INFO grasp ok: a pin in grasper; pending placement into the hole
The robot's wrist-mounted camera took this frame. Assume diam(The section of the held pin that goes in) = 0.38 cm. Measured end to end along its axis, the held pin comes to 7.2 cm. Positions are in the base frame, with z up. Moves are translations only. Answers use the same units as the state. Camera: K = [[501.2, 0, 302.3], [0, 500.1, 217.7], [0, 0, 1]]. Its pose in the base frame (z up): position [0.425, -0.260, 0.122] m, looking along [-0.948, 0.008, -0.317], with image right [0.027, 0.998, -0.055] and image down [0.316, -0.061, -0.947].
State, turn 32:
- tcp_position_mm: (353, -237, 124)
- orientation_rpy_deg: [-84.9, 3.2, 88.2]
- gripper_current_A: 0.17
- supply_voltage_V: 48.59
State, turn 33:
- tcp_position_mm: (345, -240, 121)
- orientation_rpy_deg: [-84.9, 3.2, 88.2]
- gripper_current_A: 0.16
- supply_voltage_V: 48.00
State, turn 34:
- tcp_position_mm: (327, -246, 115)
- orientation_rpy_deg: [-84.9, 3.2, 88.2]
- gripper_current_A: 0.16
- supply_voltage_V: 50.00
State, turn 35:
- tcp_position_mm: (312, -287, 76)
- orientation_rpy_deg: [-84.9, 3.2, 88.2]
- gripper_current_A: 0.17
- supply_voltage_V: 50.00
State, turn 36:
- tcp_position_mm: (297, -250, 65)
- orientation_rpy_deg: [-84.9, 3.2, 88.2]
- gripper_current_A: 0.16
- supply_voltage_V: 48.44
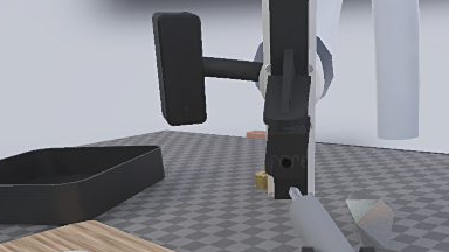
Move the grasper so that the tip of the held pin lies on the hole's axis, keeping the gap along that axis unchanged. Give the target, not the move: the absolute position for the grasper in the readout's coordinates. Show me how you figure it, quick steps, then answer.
Now at (297, -250, 65)
Move by (0, -2, 4)
x: 297 + 0 = 297
y: -250 - 2 = -252
z: 65 + 4 = 69
Answer: (297, -252, 69)
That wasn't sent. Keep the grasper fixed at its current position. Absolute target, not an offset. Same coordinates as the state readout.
(297, -250, 65)
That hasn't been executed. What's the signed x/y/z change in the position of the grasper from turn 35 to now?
(-15, 37, -11)
